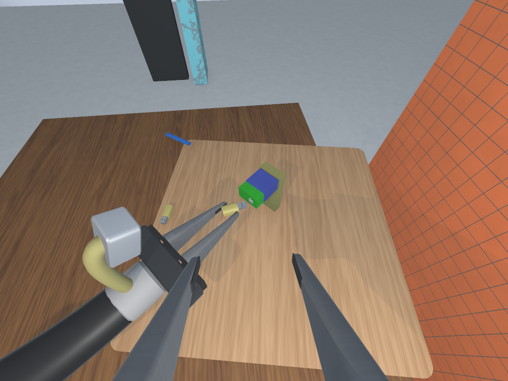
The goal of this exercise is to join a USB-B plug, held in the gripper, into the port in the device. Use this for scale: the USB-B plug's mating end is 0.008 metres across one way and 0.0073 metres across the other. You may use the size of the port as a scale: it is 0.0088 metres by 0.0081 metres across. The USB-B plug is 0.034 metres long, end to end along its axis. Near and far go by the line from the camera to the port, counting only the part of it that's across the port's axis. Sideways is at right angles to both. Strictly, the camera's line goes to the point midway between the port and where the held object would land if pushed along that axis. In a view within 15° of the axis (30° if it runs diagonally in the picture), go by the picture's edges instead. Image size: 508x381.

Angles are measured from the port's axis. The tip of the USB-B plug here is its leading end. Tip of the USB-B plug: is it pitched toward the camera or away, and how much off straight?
Toward, 10°

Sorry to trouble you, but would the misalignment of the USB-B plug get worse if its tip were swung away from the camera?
No

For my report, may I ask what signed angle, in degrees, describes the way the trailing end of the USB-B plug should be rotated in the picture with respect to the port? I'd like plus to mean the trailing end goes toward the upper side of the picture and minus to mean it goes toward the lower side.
-27°

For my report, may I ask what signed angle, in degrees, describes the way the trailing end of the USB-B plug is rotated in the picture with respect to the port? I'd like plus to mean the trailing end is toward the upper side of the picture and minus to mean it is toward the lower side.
+27°

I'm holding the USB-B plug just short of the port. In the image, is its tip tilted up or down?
Down
